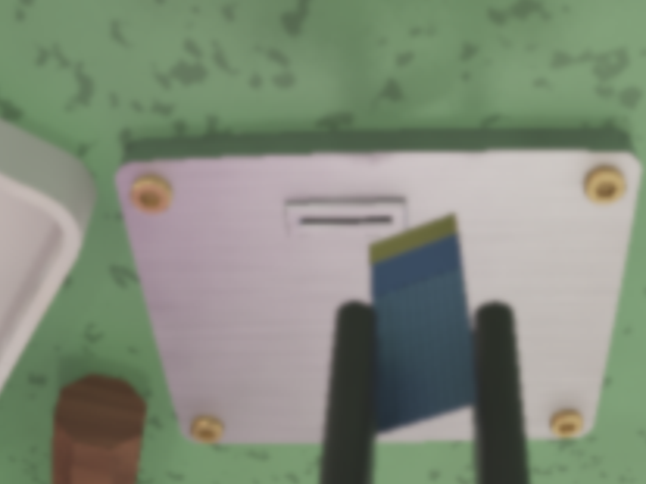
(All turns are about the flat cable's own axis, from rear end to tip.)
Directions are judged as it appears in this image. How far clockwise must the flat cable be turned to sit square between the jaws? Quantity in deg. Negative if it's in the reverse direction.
24
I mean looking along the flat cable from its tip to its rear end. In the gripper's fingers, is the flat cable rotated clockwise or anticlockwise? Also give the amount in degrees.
24 degrees clockwise
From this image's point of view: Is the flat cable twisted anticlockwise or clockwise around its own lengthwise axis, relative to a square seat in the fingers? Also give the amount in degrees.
24 degrees anticlockwise
